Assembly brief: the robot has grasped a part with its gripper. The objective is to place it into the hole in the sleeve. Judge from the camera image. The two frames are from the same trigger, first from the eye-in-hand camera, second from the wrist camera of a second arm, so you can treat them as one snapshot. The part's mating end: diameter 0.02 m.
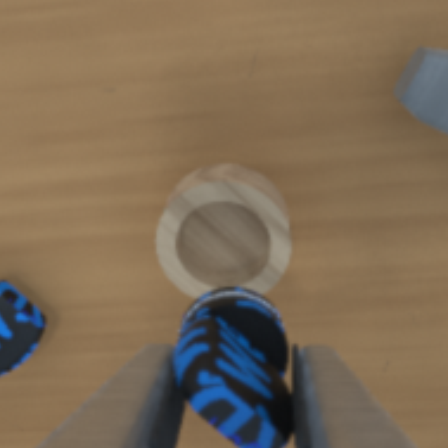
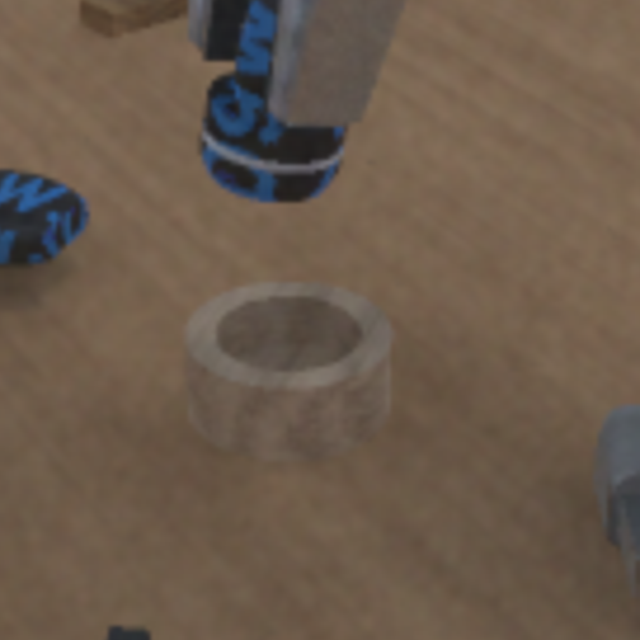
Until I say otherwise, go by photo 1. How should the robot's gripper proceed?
Swing the part's rear end 3.5° left and 8.2° away from the camera, pivoting on its tip. Move the part 0.35 cm left and 0.43 cm towards the camera. Then slide it straight in.
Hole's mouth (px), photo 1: (223, 246)
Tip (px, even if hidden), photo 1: (231, 330)
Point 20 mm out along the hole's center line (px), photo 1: (218, 286)
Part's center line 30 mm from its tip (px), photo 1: (237, 411)
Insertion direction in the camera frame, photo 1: [0.05, -0.44, 0.90]
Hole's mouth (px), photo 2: (288, 332)
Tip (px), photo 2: (266, 173)
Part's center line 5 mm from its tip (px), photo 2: (272, 142)
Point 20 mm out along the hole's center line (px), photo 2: (287, 214)
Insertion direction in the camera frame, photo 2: [-0.03, 0.87, 0.49]
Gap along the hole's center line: 2.90 cm
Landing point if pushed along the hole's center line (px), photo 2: (268, 349)
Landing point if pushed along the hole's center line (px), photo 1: (236, 264)
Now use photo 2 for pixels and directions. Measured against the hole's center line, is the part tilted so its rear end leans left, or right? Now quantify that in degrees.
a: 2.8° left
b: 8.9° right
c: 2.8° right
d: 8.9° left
b
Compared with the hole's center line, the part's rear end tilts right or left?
Right
